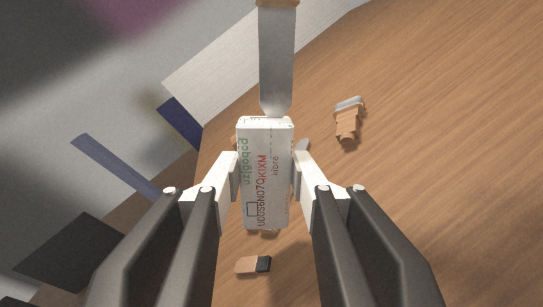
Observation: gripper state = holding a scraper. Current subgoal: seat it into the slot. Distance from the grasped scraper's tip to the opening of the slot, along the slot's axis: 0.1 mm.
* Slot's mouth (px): (266,117)
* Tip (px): (275,117)
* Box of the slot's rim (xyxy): [249, 117, 282, 118]
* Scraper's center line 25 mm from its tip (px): (276,75)
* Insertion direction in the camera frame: [-0.01, 0.91, 0.42]
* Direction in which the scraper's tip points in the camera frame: [-0.01, 0.91, 0.42]
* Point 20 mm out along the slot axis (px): (266,85)
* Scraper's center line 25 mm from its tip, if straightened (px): (276,75)
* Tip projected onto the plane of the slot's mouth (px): (275,117)
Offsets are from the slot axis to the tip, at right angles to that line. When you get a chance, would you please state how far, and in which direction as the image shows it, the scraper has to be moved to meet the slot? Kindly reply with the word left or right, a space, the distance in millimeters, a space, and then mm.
left 6 mm
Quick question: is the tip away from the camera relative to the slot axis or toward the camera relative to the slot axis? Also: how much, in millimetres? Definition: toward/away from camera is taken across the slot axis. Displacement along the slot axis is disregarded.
Can't tell exactly from this view: somewhere between 3 mm toward and 8 mm away. I'd look again from closer, or from another side.
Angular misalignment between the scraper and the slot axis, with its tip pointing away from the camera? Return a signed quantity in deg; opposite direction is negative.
0.0
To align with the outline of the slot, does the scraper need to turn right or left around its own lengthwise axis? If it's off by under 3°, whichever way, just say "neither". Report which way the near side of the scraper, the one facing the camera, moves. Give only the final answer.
Left
